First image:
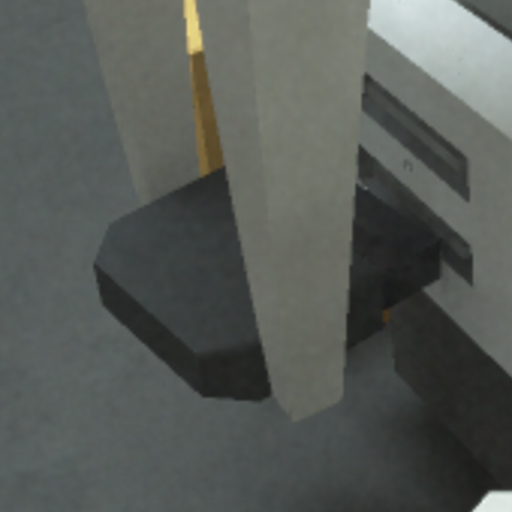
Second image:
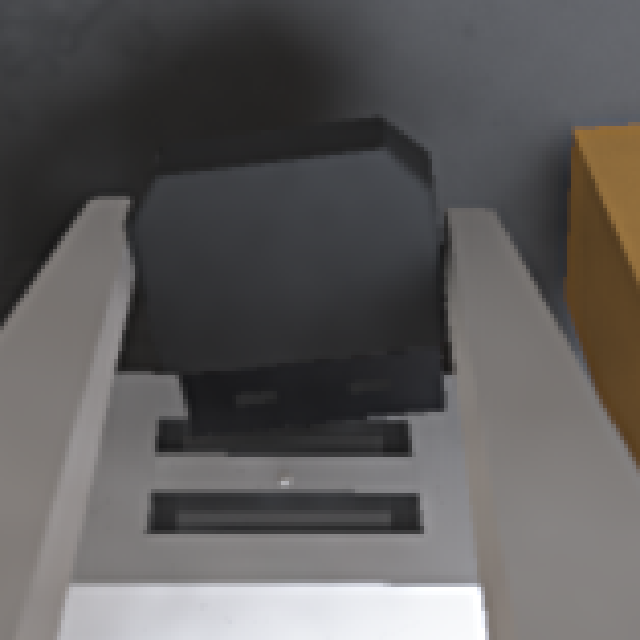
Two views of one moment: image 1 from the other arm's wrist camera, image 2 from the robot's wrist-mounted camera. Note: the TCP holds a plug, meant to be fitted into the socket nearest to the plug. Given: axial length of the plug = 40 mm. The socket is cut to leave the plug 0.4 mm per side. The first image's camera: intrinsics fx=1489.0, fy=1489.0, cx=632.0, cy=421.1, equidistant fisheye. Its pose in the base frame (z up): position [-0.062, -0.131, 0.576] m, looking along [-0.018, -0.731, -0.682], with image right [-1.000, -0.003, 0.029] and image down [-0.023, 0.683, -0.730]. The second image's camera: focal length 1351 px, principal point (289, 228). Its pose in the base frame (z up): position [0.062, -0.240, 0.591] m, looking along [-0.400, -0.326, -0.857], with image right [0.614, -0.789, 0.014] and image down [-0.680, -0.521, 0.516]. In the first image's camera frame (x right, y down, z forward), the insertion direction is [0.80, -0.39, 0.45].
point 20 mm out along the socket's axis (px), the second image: (285, 316)
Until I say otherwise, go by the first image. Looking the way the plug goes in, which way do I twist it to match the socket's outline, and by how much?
Counterclockwise, 2°
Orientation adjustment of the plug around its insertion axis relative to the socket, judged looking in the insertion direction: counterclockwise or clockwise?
counterclockwise
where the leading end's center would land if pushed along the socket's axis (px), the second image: (318, 436)
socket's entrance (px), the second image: (283, 436)
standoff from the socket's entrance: 4.9 mm
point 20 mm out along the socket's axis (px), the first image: (294, 257)
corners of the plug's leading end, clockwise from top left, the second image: (197, 404), (443, 378), (447, 411), (193, 438)
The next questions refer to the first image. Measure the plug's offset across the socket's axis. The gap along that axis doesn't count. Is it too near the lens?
No
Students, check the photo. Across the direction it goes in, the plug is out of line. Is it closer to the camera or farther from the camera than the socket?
Farther
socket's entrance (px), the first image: (411, 211)
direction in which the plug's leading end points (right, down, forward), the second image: [0.16, 0.84, 0.51]
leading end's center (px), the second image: (319, 408)
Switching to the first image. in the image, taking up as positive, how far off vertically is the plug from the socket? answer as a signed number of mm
+2.8 mm
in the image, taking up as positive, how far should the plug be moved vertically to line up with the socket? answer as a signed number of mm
-2.8 mm
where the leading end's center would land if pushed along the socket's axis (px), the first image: (396, 197)
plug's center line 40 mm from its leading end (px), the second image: (271, 149)
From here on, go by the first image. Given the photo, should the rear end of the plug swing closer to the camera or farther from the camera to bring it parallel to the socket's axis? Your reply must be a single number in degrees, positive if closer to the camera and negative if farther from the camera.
-8
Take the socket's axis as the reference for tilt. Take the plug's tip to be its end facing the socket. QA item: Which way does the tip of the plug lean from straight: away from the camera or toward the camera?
The tip leans 8° away from the camera.
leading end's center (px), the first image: (368, 208)
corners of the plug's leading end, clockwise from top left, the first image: (300, 143), (441, 239), (442, 278), (303, 180)
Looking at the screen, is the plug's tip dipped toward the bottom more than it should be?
No
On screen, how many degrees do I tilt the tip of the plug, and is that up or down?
6°, down
